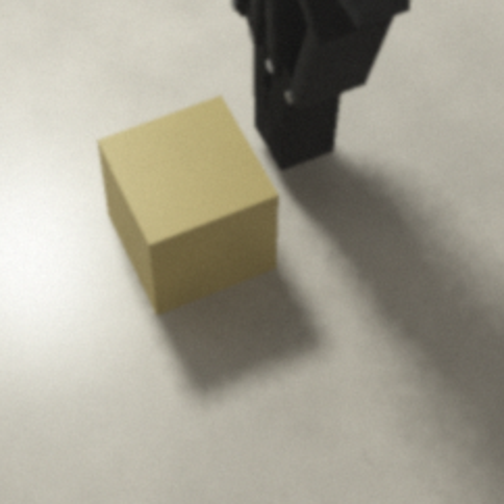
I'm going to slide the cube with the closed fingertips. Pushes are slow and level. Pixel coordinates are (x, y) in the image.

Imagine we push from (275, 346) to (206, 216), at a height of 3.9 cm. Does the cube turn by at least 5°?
No.
